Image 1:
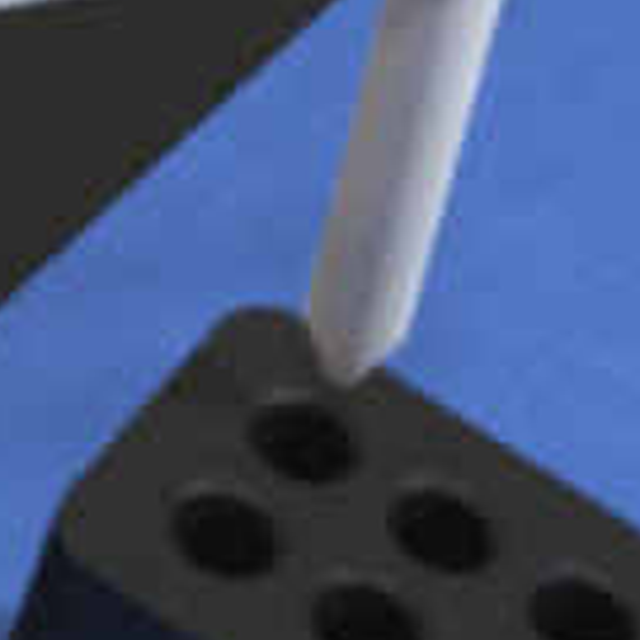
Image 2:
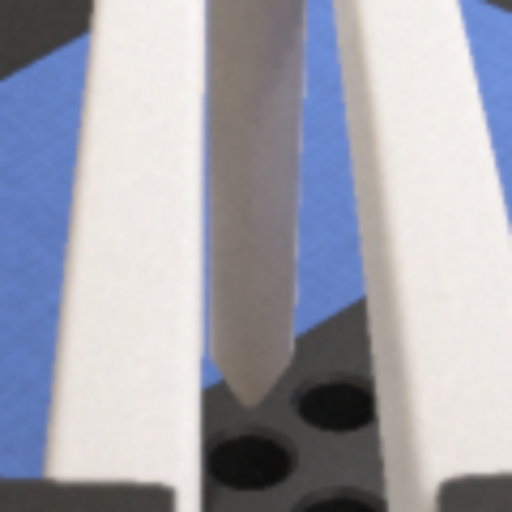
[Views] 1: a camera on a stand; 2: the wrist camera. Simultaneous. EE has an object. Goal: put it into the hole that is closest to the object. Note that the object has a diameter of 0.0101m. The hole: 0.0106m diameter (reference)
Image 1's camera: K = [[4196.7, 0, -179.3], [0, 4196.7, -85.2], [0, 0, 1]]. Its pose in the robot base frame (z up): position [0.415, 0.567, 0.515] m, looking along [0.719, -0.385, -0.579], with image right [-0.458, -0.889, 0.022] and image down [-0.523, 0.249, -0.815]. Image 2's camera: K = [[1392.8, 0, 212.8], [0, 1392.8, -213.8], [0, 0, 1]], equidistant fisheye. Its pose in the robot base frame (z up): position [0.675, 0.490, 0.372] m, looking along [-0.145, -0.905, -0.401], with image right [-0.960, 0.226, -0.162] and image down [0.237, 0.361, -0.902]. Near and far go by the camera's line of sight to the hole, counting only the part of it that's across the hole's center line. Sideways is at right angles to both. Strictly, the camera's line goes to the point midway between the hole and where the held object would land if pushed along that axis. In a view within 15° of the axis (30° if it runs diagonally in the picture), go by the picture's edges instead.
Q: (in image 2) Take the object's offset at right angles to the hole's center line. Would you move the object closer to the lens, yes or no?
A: Yes
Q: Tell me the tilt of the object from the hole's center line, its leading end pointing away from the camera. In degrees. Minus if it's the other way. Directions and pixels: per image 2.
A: 6.6
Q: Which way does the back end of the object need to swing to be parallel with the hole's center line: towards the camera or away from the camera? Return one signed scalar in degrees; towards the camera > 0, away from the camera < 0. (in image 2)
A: -6.6
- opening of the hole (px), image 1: [305, 435]
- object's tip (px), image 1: [339, 377]
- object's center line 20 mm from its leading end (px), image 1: [376, 242]
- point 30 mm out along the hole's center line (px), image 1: [391, 233]
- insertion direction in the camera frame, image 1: [-0.20, 0.73, 0.66]
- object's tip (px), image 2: [250, 400]
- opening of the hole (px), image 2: [249, 457]
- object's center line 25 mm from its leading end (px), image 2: [253, 252]
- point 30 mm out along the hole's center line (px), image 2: [251, 270]
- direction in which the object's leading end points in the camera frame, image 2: [0.00, 0.92, 0.38]
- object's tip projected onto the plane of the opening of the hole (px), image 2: [249, 451]
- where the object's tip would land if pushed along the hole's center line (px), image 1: [314, 435]
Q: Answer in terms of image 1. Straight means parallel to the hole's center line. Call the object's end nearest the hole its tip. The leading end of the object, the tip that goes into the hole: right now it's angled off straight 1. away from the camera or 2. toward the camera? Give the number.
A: 1
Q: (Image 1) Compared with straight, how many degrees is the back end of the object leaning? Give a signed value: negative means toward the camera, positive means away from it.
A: -3.9°
